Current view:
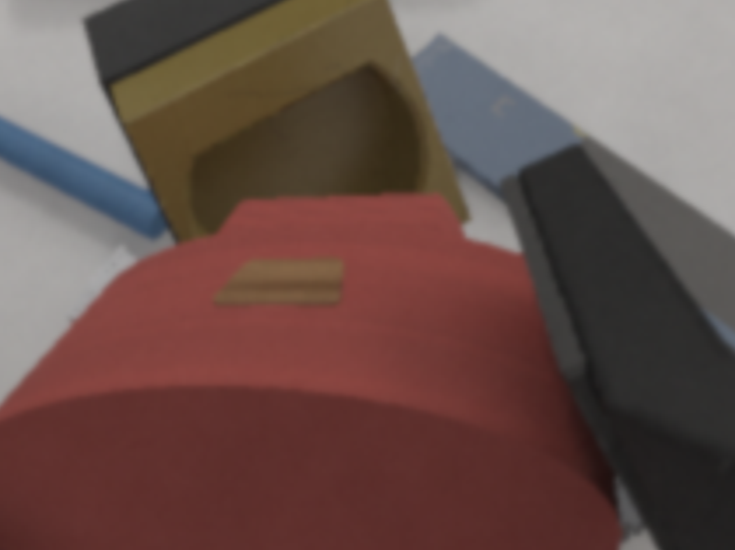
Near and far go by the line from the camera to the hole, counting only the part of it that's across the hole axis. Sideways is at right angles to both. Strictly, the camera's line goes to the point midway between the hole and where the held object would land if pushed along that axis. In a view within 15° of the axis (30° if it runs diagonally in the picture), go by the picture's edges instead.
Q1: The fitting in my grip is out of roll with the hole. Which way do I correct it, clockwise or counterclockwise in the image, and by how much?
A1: Counterclockwise, by 14°.
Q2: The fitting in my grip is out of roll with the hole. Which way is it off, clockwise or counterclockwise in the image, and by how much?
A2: Clockwise, by 14°.
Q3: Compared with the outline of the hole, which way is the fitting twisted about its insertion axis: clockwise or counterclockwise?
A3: It's twisted clockwise.
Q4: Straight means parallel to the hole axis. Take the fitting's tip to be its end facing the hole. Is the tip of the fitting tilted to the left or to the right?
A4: The tip is tilted to the right.
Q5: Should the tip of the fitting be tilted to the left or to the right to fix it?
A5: The tip should be tilted to the left.
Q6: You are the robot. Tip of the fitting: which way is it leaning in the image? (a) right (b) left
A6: a
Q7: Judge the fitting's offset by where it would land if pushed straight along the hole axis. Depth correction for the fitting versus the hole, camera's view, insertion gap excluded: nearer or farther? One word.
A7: nearer
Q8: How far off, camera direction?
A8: 3.9 mm too far from the camera.
